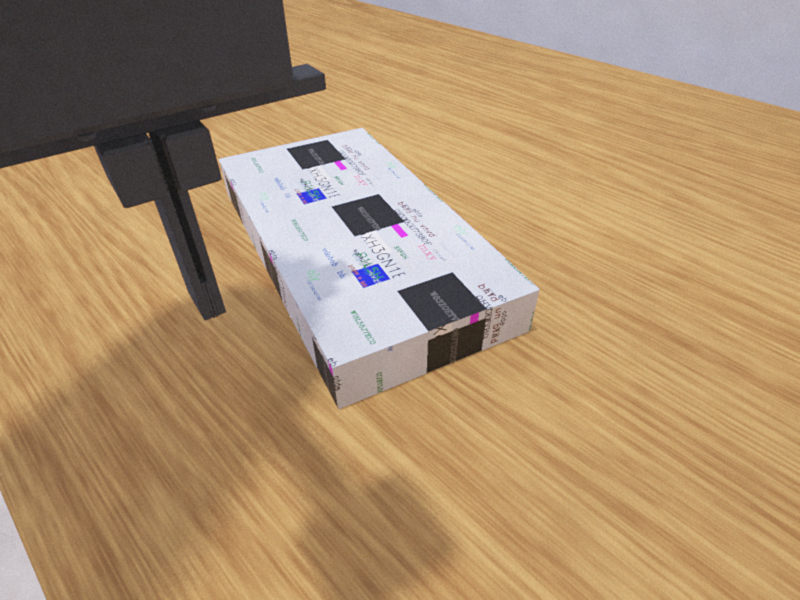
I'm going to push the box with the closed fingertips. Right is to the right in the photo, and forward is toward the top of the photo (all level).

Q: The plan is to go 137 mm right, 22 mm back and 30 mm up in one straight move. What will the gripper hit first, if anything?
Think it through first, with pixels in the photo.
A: Path of the gripper's tip: [207, 303] to [579, 277]
Height above the table: 38 mm to 69 mm
Nothing is in the way.
Answer: Nothing
